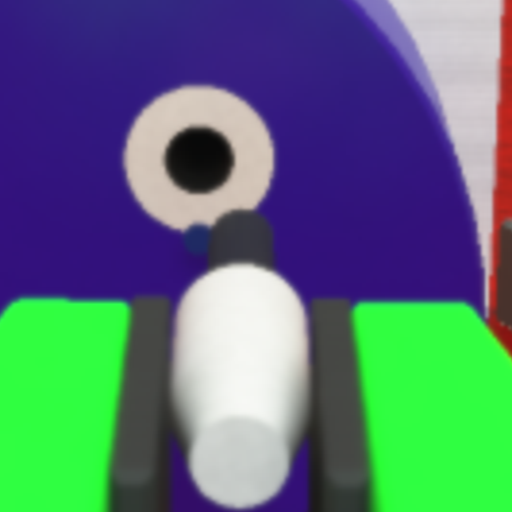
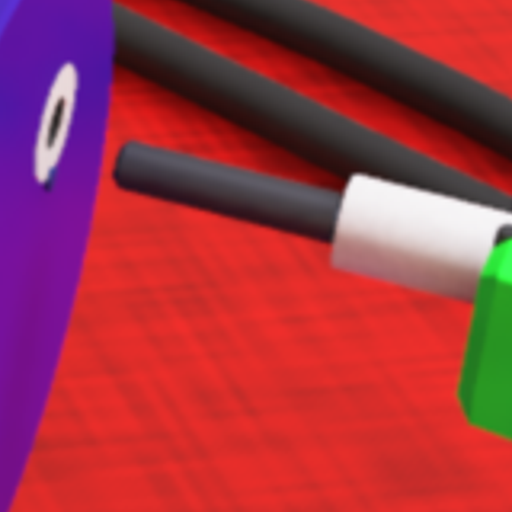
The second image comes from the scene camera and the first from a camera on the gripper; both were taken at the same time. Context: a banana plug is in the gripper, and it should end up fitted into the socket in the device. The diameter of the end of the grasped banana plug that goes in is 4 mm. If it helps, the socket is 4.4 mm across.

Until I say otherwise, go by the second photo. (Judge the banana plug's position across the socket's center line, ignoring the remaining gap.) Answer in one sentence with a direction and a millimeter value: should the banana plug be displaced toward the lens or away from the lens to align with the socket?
It should be displaced 4.2 mm toward the lens.
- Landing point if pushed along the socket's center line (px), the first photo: (241, 216)
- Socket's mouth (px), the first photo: (199, 160)
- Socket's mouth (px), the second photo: (55, 122)
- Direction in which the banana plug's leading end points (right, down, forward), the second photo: [-0.91, -0.23, 0.34]
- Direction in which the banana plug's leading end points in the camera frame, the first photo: [0.01, -0.36, 0.93]
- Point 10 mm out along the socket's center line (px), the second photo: (180, 154)
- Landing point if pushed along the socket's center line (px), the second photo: (60, 147)
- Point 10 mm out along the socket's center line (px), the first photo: (196, 202)
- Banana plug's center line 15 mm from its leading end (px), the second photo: (305, 211)
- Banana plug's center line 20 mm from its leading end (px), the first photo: (240, 340)
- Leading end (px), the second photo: (117, 162)
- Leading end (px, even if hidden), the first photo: (241, 237)
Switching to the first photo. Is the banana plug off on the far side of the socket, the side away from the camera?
Yes
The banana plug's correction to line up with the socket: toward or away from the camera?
Toward
